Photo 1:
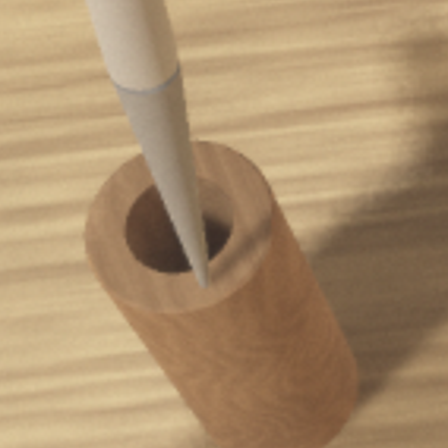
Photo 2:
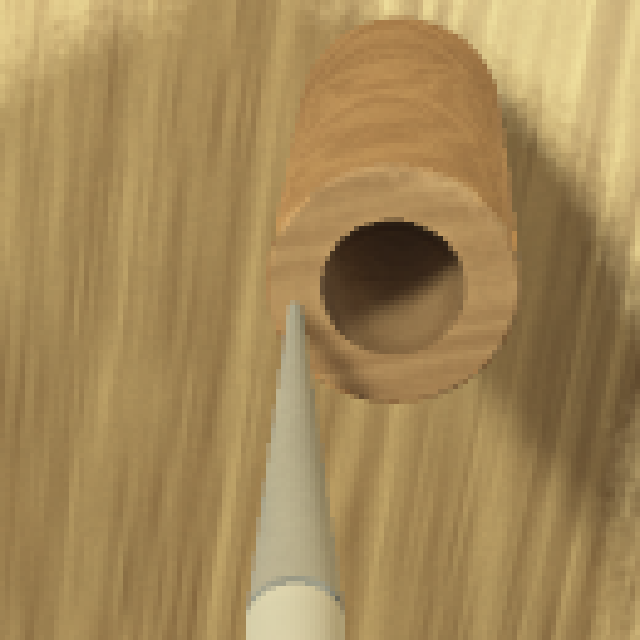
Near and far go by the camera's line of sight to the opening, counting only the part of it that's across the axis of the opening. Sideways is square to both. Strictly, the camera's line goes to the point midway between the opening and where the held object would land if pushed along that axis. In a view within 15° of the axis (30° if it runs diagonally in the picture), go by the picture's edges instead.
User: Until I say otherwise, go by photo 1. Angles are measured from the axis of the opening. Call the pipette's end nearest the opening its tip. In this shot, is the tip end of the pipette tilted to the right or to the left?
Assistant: It's tilted to the left.

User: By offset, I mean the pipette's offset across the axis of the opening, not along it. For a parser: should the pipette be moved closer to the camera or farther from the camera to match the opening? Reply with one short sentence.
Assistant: It should be moved farther from the camera.
